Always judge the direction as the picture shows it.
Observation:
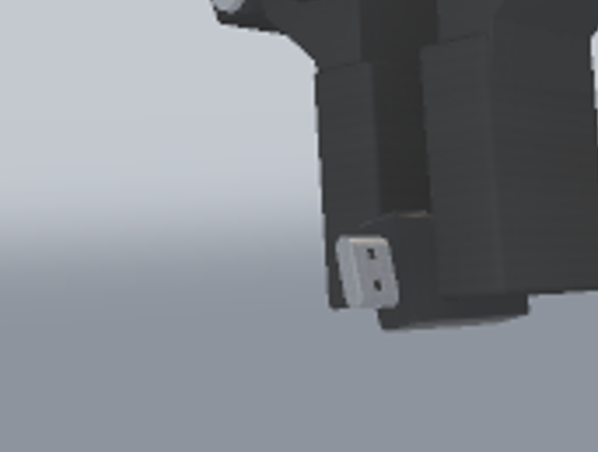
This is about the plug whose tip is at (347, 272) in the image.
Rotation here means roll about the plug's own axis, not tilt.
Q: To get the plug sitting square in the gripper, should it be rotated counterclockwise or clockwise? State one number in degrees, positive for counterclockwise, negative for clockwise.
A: -10

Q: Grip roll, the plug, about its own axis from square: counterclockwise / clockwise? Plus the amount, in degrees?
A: counterclockwise, 10°
